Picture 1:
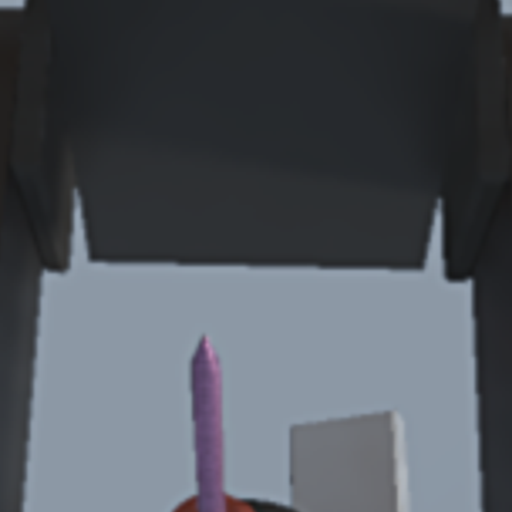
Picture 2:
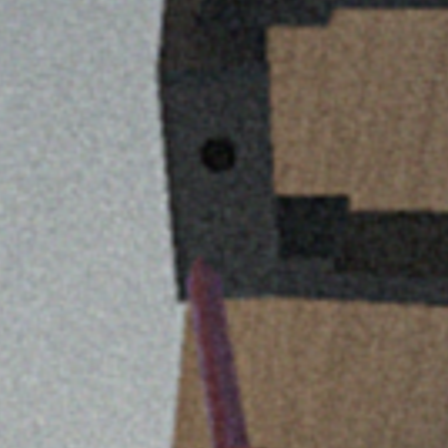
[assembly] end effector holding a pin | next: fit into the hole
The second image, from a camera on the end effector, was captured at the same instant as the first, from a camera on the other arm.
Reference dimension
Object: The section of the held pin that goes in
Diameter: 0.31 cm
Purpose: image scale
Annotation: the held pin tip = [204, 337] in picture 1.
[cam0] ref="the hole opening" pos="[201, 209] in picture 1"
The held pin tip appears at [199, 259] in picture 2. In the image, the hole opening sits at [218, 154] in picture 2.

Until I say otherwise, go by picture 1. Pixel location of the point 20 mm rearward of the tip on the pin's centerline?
[208, 443]

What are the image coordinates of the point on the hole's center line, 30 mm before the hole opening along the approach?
[207, 377]

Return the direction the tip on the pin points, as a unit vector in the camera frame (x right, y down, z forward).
[-0.04, -0.65, -0.76]

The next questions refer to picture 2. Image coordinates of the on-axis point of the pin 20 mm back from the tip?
[217, 366]

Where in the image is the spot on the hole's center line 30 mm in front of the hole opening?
[215, 286]

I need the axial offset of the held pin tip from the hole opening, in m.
0.025 m

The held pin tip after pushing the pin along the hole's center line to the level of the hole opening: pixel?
[203, 153]

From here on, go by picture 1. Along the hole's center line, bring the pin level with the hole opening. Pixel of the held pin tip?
[198, 193]

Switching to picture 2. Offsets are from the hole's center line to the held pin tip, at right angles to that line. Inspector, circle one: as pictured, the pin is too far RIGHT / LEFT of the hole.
Left

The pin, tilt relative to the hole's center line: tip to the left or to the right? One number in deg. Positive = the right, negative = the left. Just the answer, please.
-6

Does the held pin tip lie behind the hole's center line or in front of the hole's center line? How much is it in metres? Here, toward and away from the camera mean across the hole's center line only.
0.000 m
